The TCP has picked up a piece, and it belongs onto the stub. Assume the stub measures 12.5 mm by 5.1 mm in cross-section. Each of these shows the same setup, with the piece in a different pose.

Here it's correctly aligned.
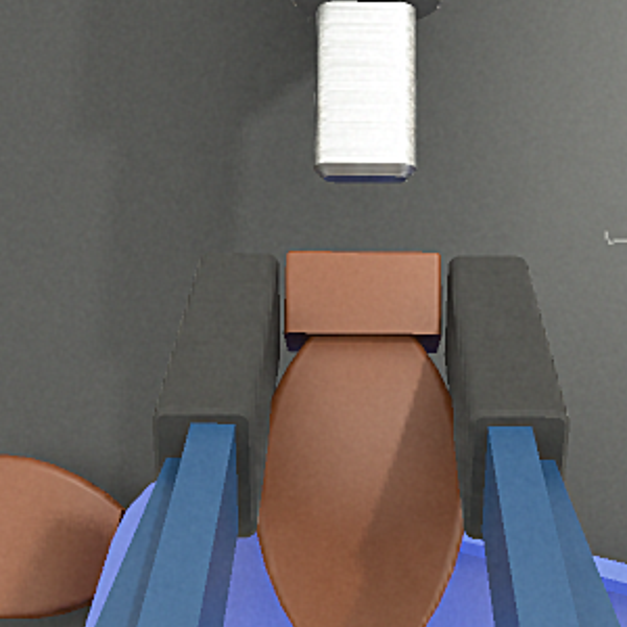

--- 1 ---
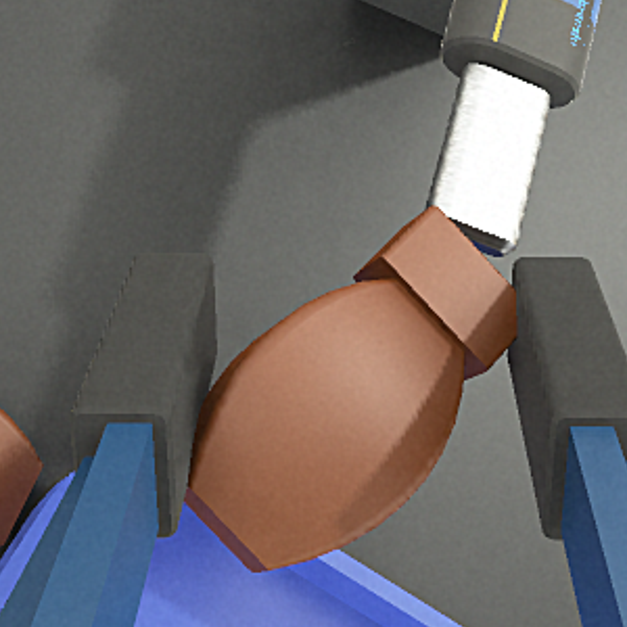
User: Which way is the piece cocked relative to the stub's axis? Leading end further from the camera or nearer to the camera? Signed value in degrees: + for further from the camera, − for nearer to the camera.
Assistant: +10.7
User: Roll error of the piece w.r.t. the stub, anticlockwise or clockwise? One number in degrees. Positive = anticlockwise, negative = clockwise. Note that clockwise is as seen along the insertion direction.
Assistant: -0.3
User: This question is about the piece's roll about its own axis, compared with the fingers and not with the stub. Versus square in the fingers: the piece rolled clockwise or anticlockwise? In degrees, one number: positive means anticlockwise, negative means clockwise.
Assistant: -25.7
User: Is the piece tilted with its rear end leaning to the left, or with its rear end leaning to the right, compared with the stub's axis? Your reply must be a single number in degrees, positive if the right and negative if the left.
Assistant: -26.0
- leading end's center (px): [469, 269]
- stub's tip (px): [467, 242]

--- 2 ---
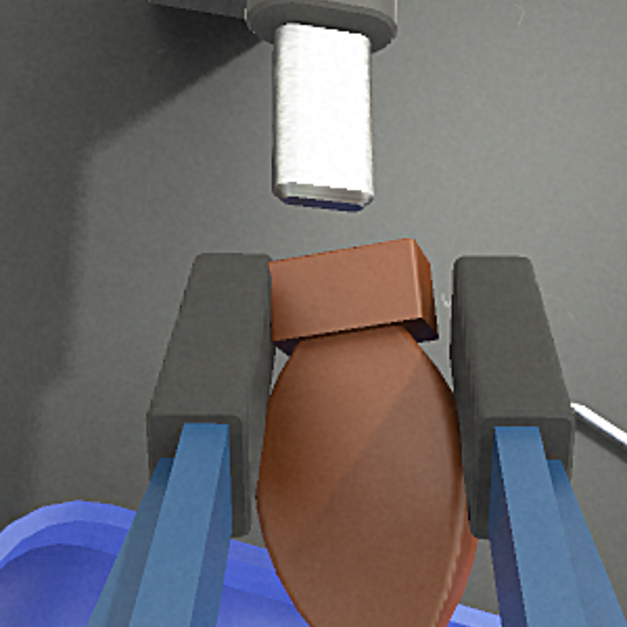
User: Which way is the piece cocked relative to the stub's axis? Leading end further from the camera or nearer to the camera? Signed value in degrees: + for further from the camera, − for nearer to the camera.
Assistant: -1.4
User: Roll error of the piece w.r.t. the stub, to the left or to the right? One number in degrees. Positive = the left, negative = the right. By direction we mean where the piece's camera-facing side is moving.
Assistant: +33.1
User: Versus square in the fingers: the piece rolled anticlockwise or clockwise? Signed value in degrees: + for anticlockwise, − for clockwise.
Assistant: +14.2
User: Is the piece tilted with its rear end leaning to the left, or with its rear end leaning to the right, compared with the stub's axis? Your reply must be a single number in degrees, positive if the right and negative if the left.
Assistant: +4.4
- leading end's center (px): [349, 262]
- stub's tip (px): [323, 204]

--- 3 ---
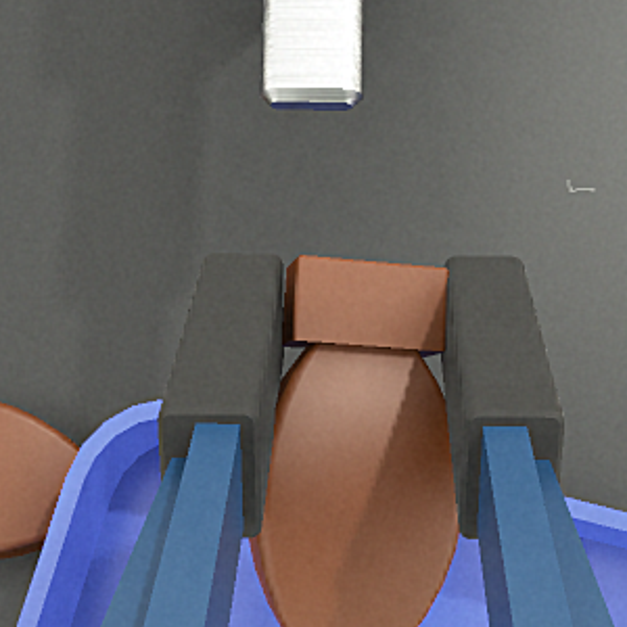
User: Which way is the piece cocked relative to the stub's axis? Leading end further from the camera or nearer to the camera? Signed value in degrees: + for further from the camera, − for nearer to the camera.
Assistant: -7.6
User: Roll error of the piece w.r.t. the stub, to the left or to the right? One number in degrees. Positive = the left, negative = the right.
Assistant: -11.1
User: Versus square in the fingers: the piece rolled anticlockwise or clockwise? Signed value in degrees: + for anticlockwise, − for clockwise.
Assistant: -10.9
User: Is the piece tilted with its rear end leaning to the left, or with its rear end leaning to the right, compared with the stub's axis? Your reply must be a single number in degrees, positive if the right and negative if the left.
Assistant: -2.7
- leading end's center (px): [366, 267]
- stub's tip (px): [311, 106]

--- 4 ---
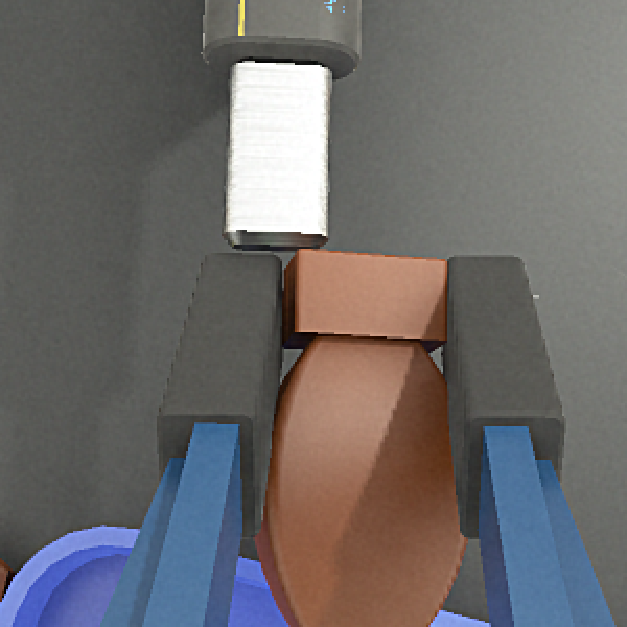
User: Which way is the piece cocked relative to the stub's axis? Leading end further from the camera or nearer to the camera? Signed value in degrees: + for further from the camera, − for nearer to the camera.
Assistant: -1.5
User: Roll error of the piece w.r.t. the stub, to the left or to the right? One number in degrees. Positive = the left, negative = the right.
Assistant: -7.7
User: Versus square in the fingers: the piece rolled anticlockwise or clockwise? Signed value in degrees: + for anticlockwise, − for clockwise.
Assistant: -12.7
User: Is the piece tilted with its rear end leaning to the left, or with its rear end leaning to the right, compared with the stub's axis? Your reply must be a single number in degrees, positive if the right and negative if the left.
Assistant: -0.3
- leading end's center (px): [364, 264]
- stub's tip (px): [275, 248]

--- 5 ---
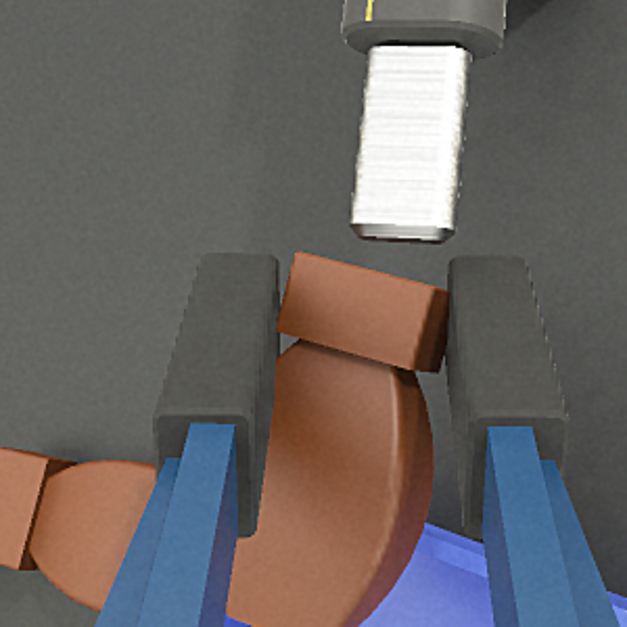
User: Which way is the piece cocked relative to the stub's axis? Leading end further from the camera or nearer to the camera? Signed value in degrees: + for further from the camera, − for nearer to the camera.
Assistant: -9.2
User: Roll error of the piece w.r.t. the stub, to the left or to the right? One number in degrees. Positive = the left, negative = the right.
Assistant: +4.7
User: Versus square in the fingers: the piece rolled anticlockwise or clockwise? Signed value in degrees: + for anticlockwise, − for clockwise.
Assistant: +21.9
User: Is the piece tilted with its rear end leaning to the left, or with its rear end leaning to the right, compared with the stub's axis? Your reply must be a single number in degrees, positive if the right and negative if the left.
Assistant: -8.9
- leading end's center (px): [378, 272]
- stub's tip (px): [401, 240]
